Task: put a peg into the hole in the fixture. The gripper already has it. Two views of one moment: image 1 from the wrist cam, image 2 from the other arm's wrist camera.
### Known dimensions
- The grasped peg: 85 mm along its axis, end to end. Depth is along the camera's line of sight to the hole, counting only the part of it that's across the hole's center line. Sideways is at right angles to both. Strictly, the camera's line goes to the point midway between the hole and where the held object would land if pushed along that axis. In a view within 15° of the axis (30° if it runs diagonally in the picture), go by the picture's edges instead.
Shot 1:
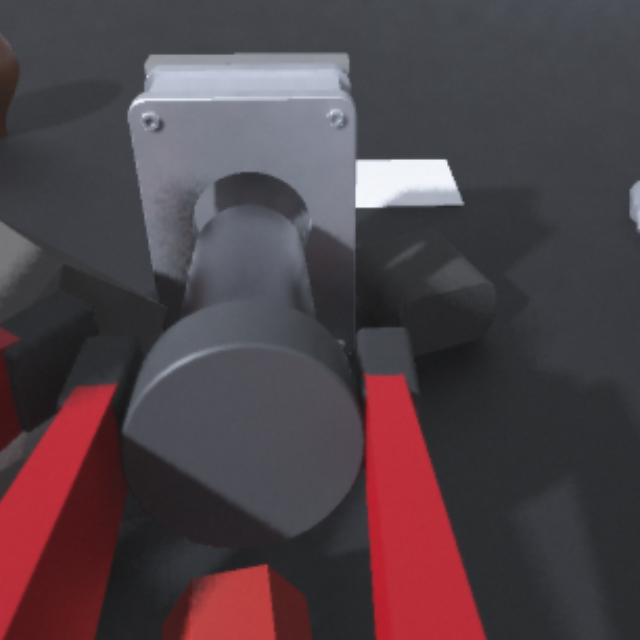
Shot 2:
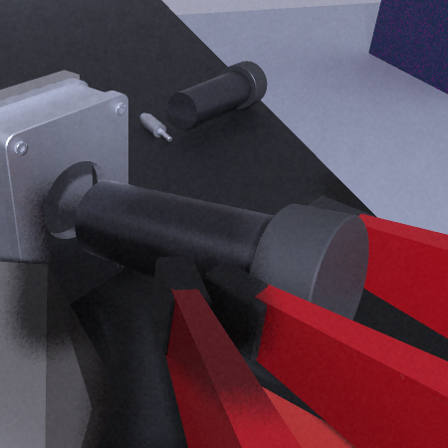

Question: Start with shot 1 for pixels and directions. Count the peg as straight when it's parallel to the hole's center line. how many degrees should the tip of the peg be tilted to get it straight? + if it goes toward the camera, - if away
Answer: +11°
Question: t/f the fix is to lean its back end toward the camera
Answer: false
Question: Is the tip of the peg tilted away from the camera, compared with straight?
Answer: Yes
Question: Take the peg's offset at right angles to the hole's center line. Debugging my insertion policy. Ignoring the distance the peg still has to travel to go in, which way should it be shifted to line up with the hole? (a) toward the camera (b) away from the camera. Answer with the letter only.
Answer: a
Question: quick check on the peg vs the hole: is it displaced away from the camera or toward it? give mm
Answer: away from the camera, 1.2 mm
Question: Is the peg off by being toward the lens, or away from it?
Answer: Away from the lens, 1.2 mm.
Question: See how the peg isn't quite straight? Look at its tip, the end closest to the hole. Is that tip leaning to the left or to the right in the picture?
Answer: Left
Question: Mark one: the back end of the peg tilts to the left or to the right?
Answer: right
